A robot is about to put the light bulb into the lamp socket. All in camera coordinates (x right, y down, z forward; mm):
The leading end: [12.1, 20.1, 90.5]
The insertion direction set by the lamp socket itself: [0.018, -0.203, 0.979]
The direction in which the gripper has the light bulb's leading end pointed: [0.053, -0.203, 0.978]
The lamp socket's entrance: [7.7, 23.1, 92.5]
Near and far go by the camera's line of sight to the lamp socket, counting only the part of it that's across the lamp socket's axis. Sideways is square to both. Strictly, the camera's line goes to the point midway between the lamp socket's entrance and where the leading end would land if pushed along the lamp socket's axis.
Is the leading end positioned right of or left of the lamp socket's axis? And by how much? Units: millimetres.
Right, 5.0 mm
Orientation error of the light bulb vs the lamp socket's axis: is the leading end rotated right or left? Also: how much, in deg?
Right, 2.0°
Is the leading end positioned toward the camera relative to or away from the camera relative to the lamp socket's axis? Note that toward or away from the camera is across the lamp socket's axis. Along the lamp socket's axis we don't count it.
Toward
